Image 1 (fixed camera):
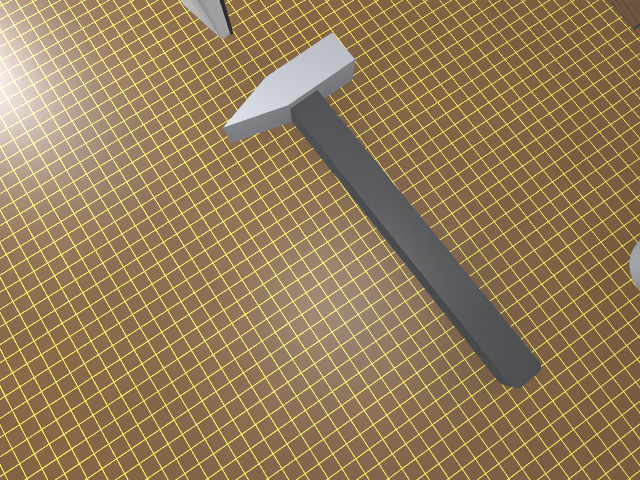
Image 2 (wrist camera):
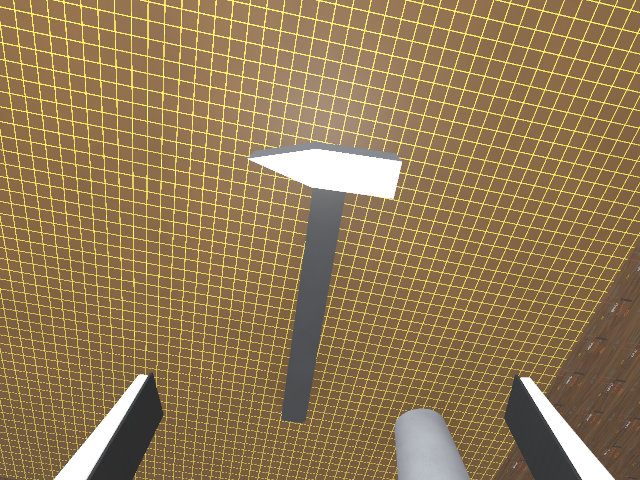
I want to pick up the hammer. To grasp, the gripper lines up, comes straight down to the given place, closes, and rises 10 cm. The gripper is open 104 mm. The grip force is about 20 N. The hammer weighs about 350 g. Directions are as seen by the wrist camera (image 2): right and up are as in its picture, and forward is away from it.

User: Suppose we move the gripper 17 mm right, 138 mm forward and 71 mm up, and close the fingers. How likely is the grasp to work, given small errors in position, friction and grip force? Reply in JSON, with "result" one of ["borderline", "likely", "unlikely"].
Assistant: {"result": "borderline"}

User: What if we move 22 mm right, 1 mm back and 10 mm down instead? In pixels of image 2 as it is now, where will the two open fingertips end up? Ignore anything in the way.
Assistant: (229, 427) and (585, 430)

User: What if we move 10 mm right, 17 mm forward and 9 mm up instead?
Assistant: (209, 348) and (514, 349)

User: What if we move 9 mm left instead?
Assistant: (128, 393) and (477, 396)

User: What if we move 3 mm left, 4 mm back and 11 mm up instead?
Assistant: (144, 359) and (506, 361)
